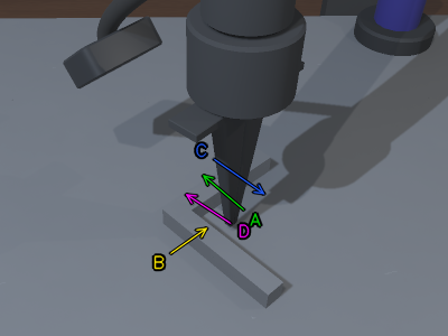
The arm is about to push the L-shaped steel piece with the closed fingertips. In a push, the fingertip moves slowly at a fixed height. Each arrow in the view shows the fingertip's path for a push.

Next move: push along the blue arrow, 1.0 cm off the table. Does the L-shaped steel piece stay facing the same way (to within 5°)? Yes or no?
No

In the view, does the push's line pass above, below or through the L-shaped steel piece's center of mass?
Above it

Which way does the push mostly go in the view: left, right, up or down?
right
